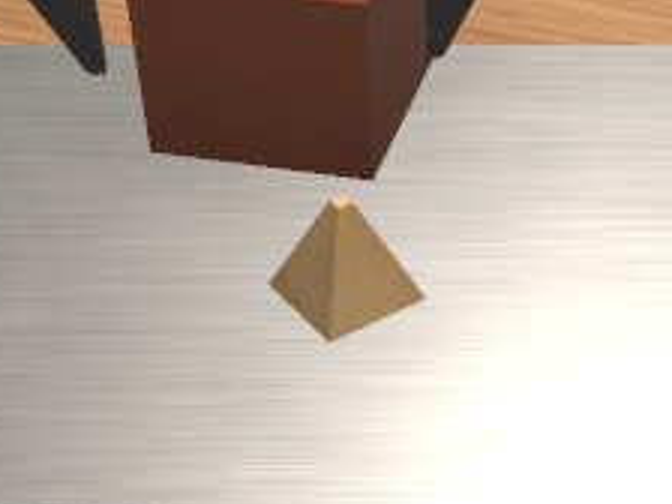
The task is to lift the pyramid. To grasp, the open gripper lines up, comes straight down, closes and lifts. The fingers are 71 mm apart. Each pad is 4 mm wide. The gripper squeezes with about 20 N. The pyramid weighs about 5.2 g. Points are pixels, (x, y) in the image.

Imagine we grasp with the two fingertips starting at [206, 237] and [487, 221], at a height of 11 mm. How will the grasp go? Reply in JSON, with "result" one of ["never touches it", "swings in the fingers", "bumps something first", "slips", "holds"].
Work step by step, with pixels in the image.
Way in: clear.
The fingers overlap it by 5 mm from their tips.
They meet a corner or a slope.
That's too steep for friction to hold.
Answer: {"result": "slips"}
